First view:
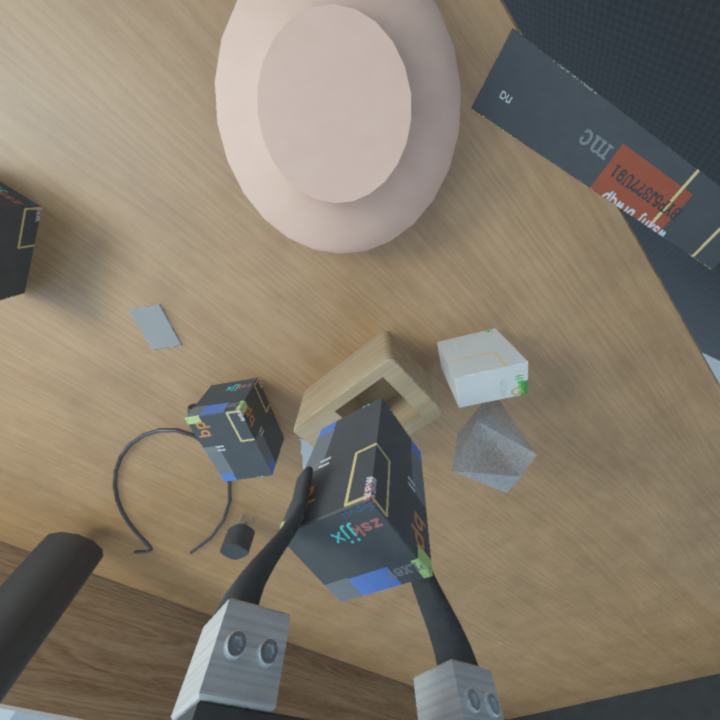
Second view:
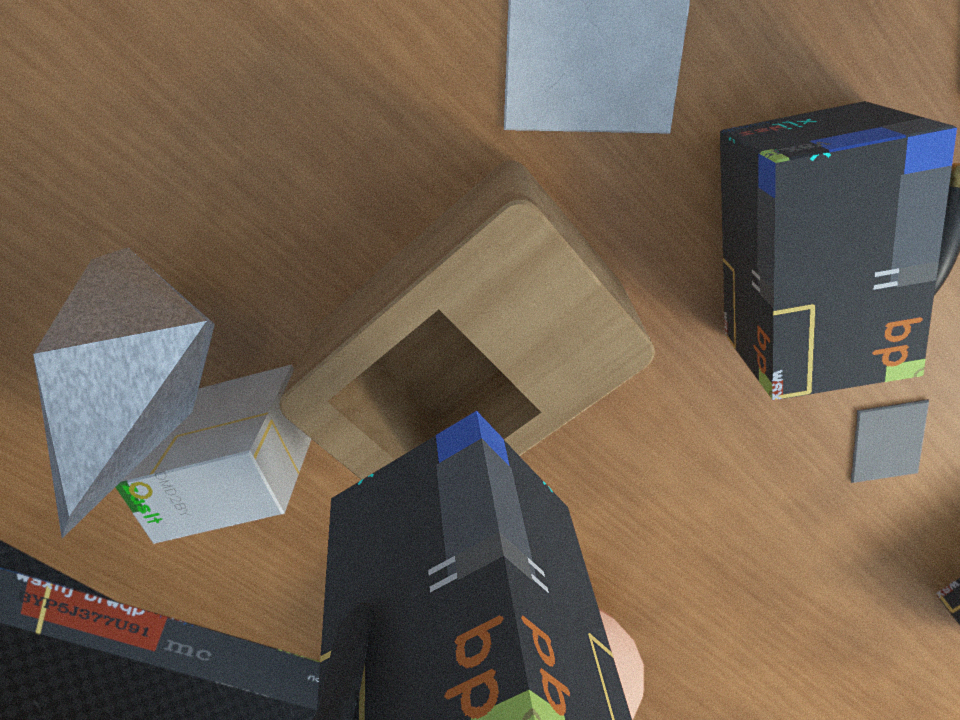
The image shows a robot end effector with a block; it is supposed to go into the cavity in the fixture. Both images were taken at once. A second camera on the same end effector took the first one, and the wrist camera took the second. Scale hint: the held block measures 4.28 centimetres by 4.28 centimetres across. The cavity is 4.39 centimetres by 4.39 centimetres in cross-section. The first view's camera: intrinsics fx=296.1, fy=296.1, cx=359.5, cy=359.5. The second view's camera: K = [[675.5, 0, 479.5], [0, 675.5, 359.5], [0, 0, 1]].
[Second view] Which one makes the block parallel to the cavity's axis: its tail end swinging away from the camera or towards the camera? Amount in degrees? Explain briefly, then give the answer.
If it were straight, the block would be seen about 40° from end-on
It's seen about 48° from end-on
Its tail end leans 48 - 40 = 8° away from the camera, so its leading end points towards the camera
=> 8 degrees towards
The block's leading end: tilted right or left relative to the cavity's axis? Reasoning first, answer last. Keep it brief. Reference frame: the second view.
Leading end at [453, 501]
50 mm back along its center line: [478, 696]
If it were straight, that would be at [447, 678]
The difference has a component of 33.5 px right
At about 5.27 px/mm, that's 33.5 / 5.27 = 6.4 mm
Its tail end leans asin(6.4 / 50) = 7° that way, so its leading end points left
=> Left
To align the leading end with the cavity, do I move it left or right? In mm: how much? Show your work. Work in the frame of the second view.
Leading end at [453, 501], cavity at [435, 407]
Gap along the axis ≈ 32.8 mm
Pushed straight in, it lands at [456, 427]
Its miss has a component of 22.8 px right
Scale that way ≈ 3.43 px/mm
Offset = 22.8 / 3.43 = 6.6 mm
=> 6.6 mm left
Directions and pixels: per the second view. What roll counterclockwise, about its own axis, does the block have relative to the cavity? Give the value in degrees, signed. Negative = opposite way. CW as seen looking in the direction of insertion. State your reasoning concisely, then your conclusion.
Across its leading end, its midline runs from [388, 538] to [523, 461]
Matched to the cavity, that would run from [394, 542] to [517, 456]
So it's rolled about 7° clockwise
=> -7
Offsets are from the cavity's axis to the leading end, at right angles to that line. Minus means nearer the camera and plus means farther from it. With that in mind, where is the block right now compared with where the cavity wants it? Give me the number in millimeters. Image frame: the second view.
+6.7 mm
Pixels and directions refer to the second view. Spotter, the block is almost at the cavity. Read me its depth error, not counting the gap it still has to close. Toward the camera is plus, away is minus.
-6.7 mm
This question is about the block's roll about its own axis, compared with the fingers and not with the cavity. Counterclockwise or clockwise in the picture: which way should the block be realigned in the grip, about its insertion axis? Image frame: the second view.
counterclockwise
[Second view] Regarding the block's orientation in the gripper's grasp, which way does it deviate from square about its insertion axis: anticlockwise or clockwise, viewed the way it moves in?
Clockwise
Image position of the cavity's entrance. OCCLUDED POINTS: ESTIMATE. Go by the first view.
[378, 413]
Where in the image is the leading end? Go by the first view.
[371, 440]
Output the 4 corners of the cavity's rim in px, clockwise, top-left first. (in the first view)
[334, 411], [382, 376], [422, 416], [374, 445]
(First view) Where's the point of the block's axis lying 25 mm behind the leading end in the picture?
[366, 469]
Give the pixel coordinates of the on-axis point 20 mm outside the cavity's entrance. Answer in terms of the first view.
[379, 433]
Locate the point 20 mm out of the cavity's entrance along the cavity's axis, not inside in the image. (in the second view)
[431, 447]
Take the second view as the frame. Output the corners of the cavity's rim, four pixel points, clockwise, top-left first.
[326, 401], [438, 309], [541, 412], [431, 491]
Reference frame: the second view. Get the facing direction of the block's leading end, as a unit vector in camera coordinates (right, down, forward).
[-0.13, -0.59, 0.80]
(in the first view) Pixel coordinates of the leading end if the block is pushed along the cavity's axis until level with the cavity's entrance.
[369, 405]
